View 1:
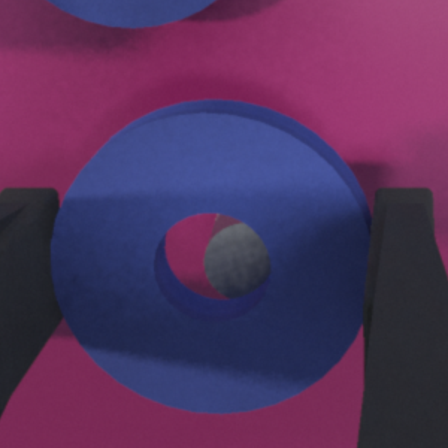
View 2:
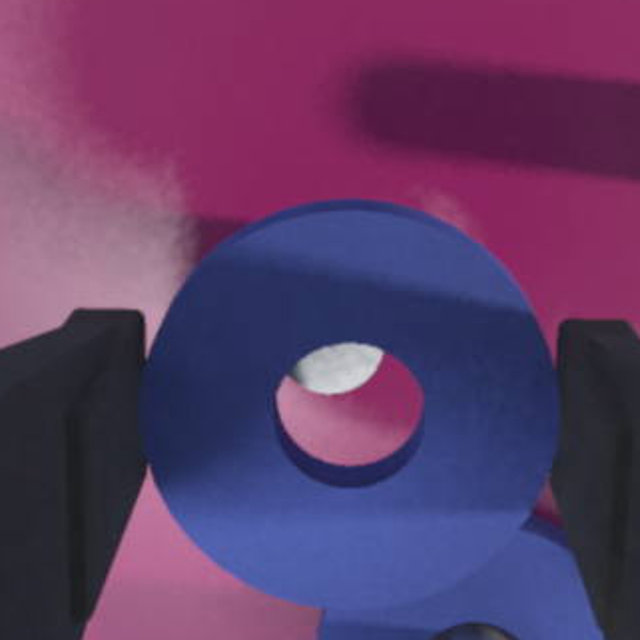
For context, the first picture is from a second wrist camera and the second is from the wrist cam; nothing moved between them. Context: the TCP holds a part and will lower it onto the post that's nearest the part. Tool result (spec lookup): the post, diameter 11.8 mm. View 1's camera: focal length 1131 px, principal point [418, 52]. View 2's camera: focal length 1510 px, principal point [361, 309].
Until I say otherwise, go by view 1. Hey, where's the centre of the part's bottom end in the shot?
[221, 247]
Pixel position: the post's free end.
[246, 262]
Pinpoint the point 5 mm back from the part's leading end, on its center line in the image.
[214, 263]
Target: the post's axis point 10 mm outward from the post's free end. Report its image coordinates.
[239, 294]
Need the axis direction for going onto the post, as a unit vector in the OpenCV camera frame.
[-0.06, -0.23, 0.97]
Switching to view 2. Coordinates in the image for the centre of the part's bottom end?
[350, 396]
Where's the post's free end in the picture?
[328, 339]
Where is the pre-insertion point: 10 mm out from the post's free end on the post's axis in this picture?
[320, 367]
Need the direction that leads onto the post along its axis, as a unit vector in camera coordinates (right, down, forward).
[0.06, -0.25, 0.97]
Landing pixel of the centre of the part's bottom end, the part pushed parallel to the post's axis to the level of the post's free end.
[353, 381]
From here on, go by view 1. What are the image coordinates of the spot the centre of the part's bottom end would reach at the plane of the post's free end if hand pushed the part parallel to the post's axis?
[225, 232]
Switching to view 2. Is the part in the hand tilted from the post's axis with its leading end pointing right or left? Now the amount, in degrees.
3 deg left
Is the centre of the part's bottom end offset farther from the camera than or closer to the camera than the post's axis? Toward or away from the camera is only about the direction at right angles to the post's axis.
farther
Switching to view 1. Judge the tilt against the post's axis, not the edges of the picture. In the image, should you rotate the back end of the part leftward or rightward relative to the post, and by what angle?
Rightward, 3°
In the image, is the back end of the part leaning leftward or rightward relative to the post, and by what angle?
Leftward, 3°
